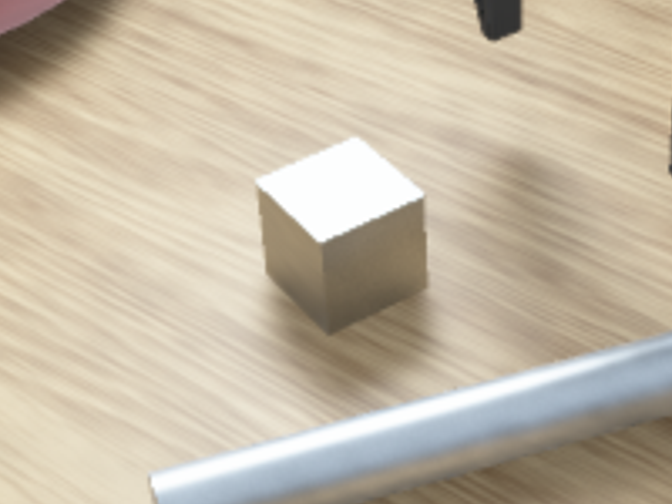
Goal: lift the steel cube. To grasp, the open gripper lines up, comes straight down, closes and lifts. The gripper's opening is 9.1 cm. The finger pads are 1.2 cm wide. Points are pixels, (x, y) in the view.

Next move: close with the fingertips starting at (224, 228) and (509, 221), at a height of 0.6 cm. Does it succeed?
No.
